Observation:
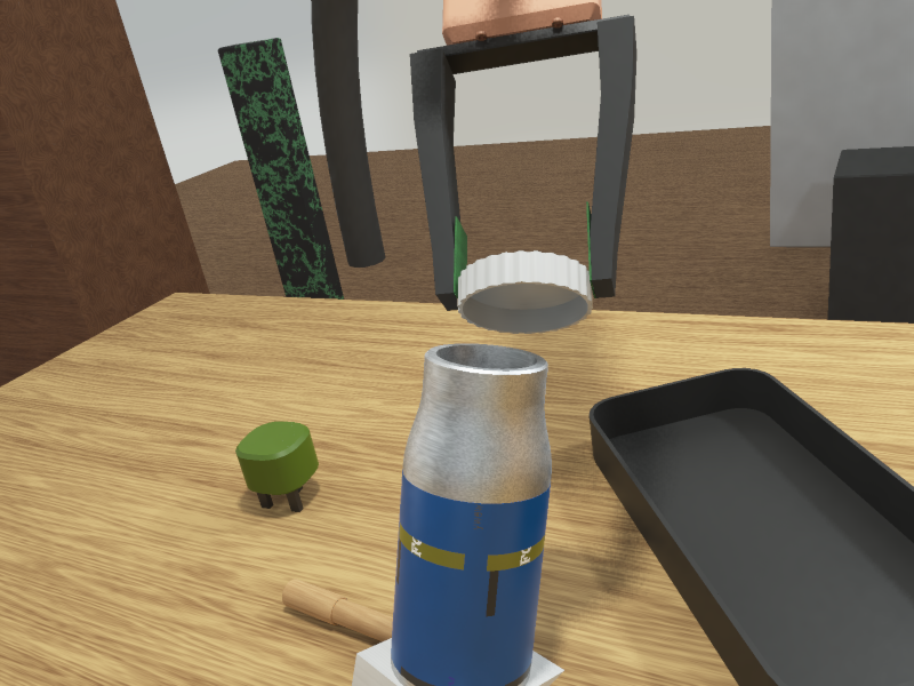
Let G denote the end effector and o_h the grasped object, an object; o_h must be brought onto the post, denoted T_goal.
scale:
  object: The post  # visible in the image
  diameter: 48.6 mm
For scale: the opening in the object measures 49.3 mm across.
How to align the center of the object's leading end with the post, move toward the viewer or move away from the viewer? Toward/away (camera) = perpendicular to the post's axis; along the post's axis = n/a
toward

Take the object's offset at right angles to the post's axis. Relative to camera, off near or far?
Far

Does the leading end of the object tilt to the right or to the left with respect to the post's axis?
right

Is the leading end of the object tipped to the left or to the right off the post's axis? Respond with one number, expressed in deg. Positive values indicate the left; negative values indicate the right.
-5

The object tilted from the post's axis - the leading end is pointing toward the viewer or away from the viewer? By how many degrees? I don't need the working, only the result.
toward, 32°

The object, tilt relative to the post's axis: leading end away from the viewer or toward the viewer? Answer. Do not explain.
toward

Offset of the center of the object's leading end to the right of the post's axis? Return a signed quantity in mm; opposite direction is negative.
13.4

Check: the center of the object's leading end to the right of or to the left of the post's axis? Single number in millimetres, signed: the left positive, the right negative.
-13.4
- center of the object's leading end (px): (524, 309)
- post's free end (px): (486, 356)
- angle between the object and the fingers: 0°
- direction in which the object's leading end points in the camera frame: [-0.02, 0.94, -0.34]
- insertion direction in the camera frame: [-0.08, 0.97, 0.22]
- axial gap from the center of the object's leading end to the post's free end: 18.7 mm
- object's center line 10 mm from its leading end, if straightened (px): (527, 284)
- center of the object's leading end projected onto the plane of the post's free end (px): (520, 356)
